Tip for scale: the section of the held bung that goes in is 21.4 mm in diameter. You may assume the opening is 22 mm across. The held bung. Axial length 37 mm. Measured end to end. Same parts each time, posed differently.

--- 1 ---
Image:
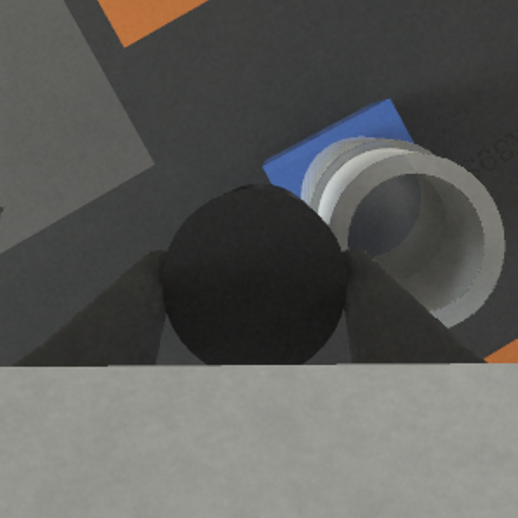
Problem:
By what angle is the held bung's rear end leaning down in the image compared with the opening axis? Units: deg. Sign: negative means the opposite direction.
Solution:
0
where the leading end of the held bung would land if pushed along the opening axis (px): [260, 245]
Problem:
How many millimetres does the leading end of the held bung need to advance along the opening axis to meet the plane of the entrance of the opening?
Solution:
Can't tell exactly from nearly end-on: about 0 to 14 mm. A look from the side would settle it.

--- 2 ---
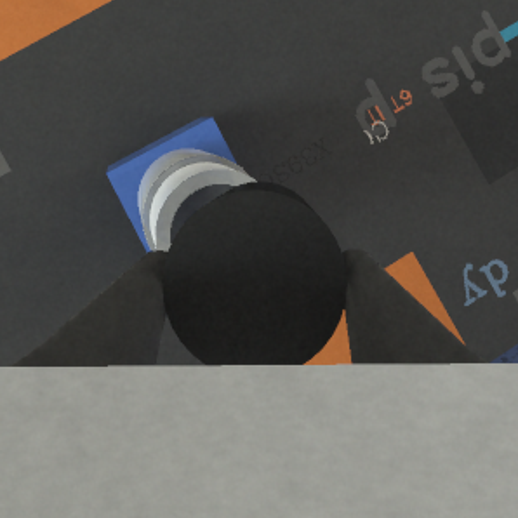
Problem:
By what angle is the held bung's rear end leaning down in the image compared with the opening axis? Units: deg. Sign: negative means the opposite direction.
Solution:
0
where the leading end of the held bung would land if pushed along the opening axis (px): [220, 210]
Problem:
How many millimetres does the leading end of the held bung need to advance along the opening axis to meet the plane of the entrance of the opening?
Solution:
Can't tell exactly from nearly end-on: about 58 to 82 mm. A look from the side would settle it.

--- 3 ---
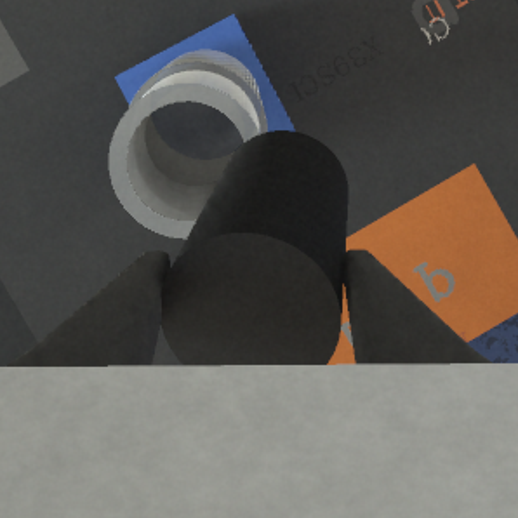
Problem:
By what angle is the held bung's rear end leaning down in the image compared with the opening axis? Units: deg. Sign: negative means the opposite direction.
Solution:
15
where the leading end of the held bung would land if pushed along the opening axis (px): [278, 164]
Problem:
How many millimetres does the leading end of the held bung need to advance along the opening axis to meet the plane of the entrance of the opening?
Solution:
Can't tell exactly from nearly end-on: about 20 to 40 mm. A look from the side would settle it.

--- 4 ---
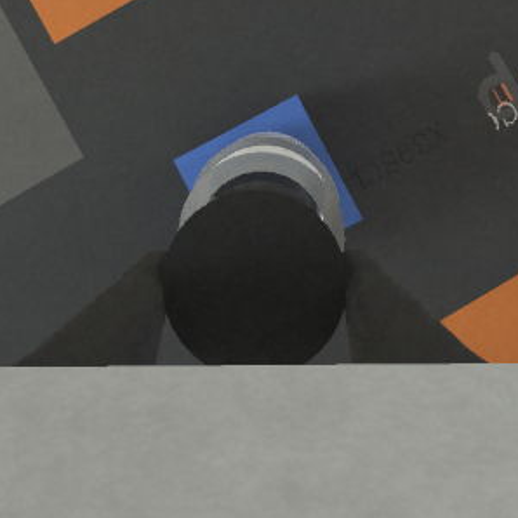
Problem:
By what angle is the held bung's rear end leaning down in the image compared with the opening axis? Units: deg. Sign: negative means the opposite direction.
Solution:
0
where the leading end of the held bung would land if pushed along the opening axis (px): [261, 236]
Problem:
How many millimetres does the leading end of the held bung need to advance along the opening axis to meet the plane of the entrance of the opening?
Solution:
Can't tell exactly from nearly end-on: about 7 to 25 mm. A look from the side would settle it.

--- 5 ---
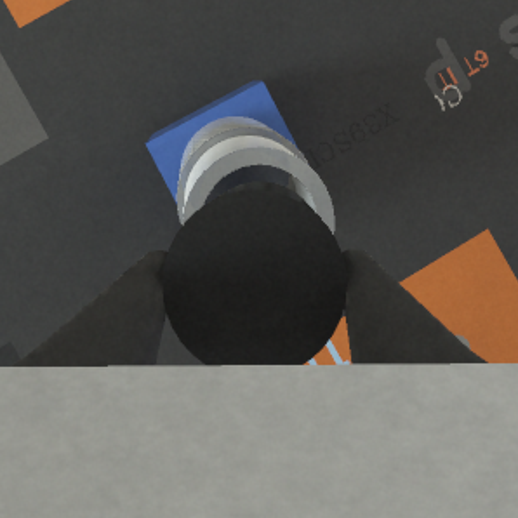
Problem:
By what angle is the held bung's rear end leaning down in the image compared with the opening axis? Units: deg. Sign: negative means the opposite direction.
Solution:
-2
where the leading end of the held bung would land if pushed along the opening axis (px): [250, 220]
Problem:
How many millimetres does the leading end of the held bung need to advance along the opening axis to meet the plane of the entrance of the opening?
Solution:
Can't tell exactly from nearly end-on: about 23 to 43 mm. A look from the side would settle it.

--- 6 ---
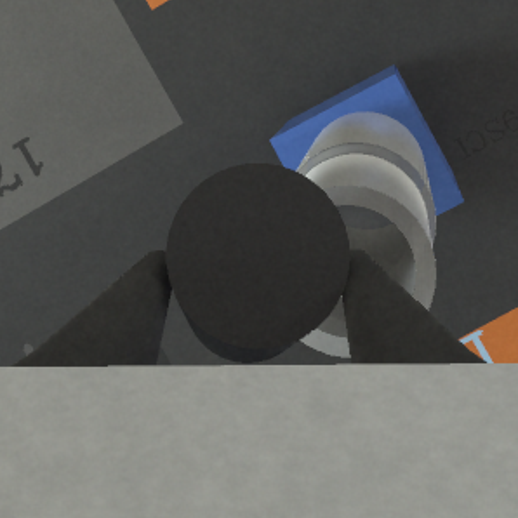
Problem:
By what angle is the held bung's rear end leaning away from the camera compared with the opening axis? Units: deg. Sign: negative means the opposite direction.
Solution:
-26
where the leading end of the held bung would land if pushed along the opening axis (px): [256, 279]
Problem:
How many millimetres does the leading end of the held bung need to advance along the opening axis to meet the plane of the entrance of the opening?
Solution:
Can't tell exactly from nearly end-on: about 5 to 23 mm. A look from the side would settle it.

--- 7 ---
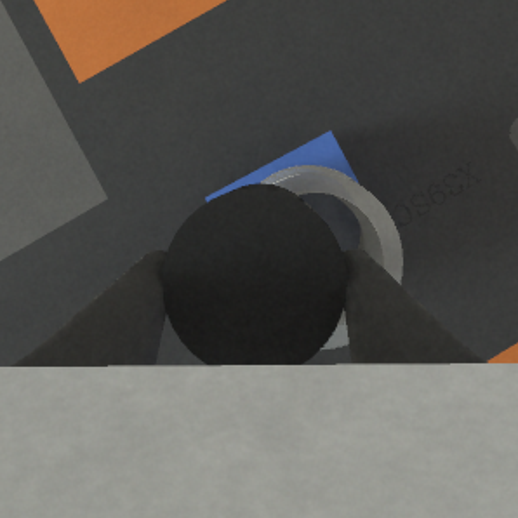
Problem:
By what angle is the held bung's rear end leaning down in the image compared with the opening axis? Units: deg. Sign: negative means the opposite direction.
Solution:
3
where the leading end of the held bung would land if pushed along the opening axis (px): [261, 244]
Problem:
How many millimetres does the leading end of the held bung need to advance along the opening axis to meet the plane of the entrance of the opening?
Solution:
Can't tell exactly from nearly end-on: about 1 to 19 mm. A look from the side would settle it.

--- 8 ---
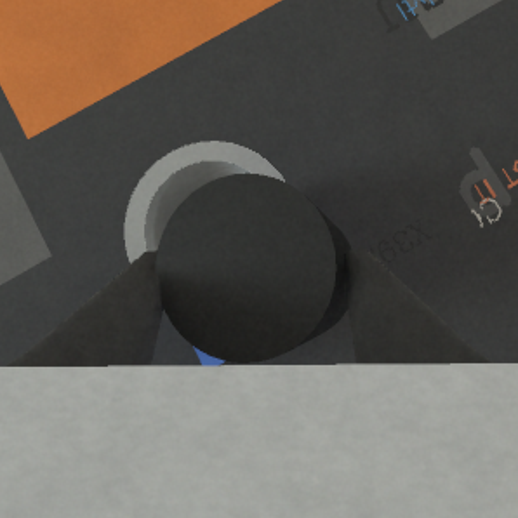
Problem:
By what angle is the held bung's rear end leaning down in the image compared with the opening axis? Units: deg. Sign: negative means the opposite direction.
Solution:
1
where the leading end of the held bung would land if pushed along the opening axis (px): [293, 274]
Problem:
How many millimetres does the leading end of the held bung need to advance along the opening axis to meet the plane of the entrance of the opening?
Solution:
Can't tell exactly from nearly end-on: about 0 to 16 mm. A look from the side would settle it.
